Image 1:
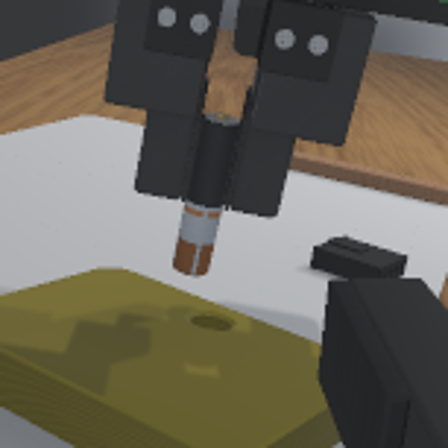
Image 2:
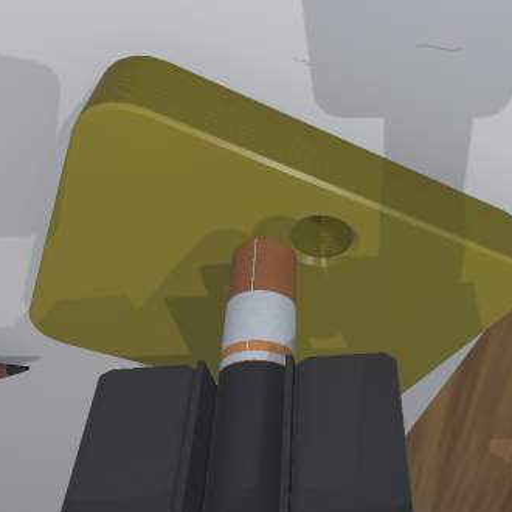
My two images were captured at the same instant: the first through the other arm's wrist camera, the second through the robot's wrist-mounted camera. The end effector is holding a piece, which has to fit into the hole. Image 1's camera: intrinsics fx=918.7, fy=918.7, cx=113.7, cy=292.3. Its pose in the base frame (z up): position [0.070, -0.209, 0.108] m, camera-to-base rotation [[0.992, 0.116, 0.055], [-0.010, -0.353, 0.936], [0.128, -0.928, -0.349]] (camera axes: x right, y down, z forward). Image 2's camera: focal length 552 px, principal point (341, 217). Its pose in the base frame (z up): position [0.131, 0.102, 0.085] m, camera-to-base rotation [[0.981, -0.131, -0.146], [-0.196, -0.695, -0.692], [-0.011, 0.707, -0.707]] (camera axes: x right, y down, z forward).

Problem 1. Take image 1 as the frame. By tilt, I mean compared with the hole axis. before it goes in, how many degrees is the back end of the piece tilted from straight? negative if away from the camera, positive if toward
+4.9°
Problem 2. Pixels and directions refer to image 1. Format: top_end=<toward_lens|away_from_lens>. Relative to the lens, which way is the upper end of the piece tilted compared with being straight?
top_end=toward_lens
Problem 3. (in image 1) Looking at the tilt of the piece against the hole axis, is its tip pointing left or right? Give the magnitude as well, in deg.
2.4° left
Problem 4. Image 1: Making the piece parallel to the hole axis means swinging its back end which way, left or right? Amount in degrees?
2.4° left
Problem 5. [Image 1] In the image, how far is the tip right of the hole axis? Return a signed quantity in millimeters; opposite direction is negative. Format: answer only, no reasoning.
-8
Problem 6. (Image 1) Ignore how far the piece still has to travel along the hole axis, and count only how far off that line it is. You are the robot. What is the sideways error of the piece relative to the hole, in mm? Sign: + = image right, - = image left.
-8 mm
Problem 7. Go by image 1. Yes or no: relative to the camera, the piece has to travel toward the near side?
Yes
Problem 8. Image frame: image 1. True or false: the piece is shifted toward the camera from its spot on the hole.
False
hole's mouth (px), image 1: (211, 320)
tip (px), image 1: (190, 268)
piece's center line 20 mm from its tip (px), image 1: (204, 203)
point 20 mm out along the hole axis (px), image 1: (223, 252)
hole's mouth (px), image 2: (321, 242)
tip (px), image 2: (264, 256)
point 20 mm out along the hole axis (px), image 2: (317, 332)
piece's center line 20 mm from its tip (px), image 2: (257, 371)
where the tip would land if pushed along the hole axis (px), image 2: (271, 210)
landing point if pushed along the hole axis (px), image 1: (184, 304)
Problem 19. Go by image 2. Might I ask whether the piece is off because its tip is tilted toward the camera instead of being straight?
Yes
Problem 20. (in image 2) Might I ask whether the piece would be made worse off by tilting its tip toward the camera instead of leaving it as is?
Yes
